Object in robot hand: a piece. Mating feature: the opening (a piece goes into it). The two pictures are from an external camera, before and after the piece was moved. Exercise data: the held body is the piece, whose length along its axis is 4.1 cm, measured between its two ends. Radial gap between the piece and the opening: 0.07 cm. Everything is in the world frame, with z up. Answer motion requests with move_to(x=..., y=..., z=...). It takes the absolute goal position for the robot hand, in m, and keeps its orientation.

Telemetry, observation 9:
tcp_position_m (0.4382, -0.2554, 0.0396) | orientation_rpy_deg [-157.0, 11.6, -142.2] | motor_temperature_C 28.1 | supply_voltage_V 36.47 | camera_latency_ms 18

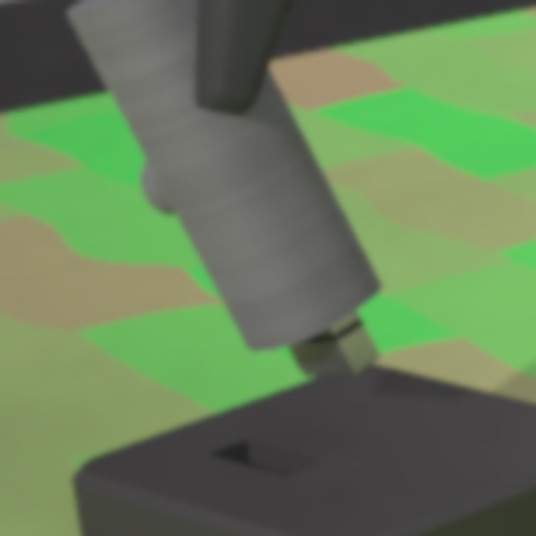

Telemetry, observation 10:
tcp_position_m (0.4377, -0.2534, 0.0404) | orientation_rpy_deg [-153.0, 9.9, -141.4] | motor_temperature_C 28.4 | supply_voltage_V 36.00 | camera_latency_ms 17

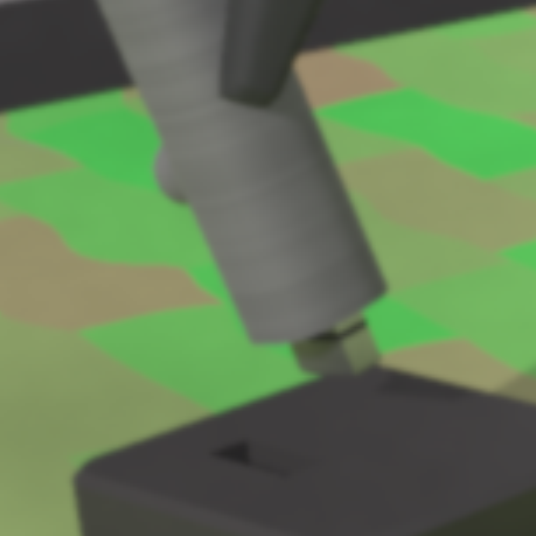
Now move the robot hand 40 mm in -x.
move_to(x=0.3977, y=-0.2534, z=0.0404)
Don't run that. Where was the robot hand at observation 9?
(0.4382, -0.2554, 0.0396)
